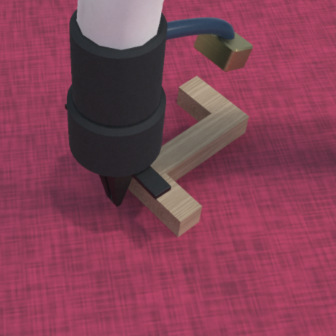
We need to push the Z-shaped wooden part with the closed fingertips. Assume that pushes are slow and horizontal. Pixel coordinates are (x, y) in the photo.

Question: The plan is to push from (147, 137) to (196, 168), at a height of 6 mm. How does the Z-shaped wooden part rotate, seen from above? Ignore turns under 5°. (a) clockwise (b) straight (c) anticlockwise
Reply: c
